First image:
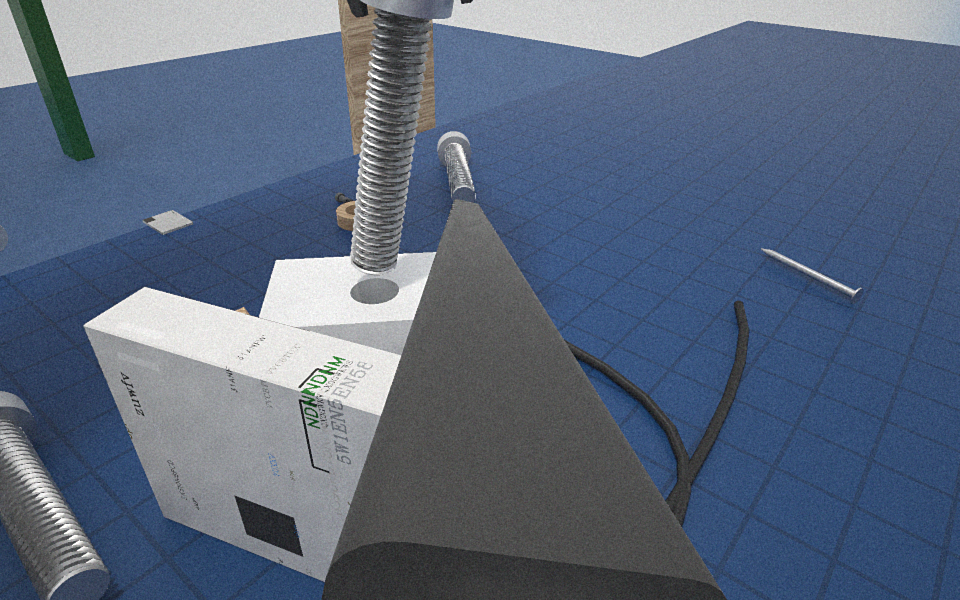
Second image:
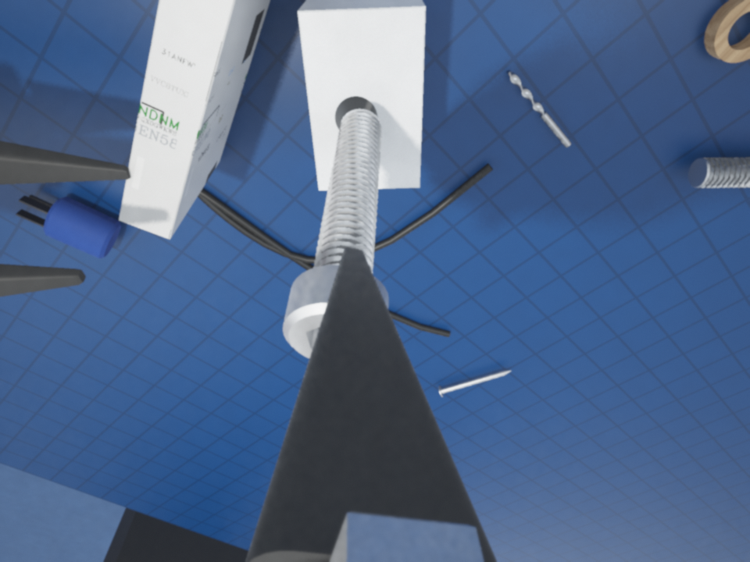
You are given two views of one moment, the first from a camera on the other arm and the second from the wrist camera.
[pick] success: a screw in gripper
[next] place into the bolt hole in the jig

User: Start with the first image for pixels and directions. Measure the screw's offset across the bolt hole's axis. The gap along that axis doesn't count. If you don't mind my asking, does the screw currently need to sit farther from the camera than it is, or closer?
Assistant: closer
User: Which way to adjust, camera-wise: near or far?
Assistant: Near.
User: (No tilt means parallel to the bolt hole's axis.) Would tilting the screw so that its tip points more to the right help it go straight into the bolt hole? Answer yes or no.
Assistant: yes
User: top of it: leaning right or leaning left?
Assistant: right
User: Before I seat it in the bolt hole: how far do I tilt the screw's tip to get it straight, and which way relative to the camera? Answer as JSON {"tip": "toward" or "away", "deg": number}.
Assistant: {"tip": "toward", "deg": 4}
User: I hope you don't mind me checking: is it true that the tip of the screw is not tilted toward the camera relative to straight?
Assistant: Yes
